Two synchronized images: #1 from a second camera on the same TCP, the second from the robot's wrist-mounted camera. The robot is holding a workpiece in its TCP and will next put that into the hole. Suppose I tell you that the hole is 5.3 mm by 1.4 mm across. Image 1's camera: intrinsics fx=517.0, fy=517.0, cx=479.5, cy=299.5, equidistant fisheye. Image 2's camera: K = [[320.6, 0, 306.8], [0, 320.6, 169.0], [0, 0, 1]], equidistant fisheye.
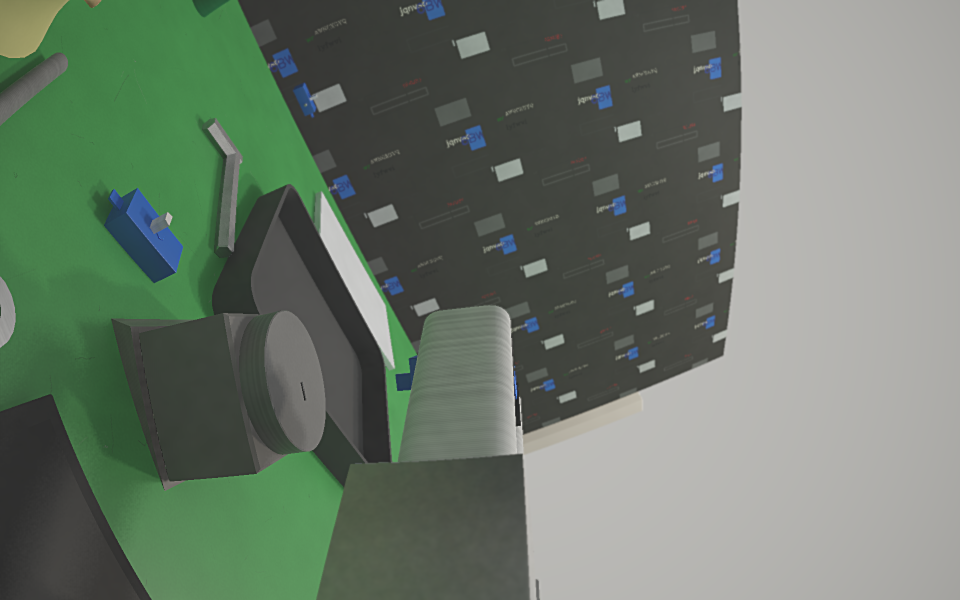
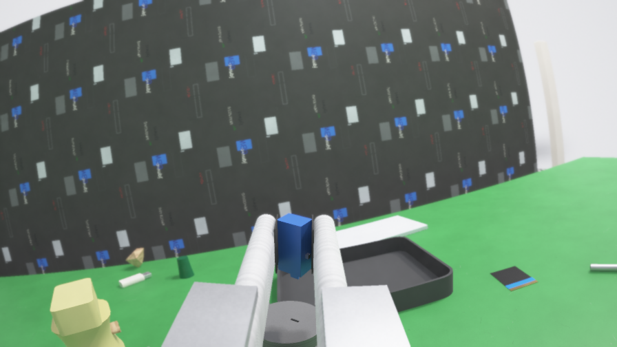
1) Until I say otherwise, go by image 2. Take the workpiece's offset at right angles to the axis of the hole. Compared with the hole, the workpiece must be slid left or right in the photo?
Left
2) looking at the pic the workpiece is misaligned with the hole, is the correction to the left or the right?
to the left
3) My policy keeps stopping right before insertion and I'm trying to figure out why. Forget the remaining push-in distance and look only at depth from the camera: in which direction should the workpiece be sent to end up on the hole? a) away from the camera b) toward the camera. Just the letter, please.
a
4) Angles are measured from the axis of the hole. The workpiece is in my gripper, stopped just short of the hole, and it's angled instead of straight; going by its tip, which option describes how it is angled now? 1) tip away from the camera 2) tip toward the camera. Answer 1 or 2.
1
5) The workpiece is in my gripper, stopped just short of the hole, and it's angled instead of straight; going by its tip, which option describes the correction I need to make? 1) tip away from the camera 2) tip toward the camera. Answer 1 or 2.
2
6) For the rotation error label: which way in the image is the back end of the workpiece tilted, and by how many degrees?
Right, 2°
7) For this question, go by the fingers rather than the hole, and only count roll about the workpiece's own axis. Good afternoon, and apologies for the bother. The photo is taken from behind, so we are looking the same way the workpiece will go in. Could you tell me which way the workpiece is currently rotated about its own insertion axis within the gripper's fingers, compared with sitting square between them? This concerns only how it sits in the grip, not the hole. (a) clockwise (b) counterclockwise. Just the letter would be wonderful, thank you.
a
